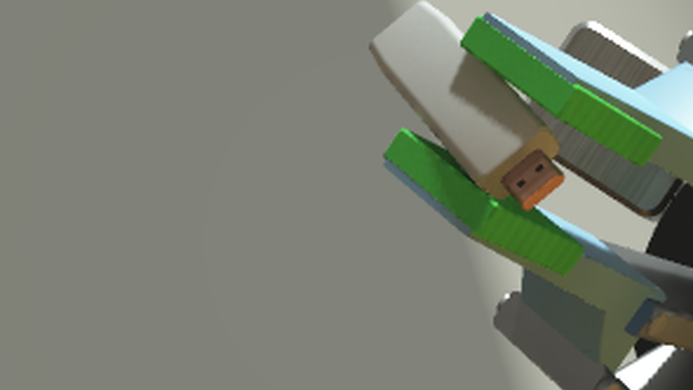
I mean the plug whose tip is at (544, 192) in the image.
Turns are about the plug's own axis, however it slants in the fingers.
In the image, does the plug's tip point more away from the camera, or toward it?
Toward
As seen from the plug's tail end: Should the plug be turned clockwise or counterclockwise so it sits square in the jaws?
Clockwise
